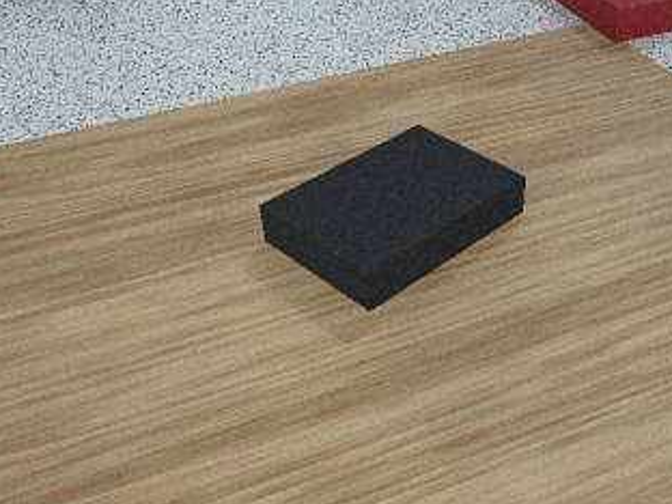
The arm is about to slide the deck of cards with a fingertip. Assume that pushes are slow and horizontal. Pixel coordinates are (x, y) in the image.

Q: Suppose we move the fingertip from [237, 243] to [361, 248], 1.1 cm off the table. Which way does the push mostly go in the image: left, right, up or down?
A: right

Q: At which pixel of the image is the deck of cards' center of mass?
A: [396, 208]

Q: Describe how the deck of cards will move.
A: It slides, and turns counterclockwise by about 20° (seen from above).
